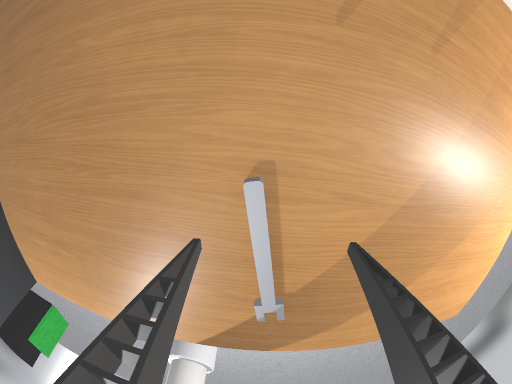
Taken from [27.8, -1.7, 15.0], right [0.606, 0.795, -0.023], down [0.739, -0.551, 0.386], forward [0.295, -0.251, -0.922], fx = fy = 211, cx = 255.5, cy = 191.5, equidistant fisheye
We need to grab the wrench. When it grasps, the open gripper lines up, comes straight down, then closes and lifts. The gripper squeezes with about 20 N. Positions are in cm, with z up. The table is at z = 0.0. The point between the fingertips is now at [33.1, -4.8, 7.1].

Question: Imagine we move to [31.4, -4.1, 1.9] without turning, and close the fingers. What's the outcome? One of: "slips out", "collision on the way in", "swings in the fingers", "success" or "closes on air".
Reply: closes on air

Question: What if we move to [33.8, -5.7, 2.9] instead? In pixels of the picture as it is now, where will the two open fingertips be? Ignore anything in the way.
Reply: [213, 219] and [319, 223]

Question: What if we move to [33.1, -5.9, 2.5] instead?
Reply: [206, 210] and [312, 214]
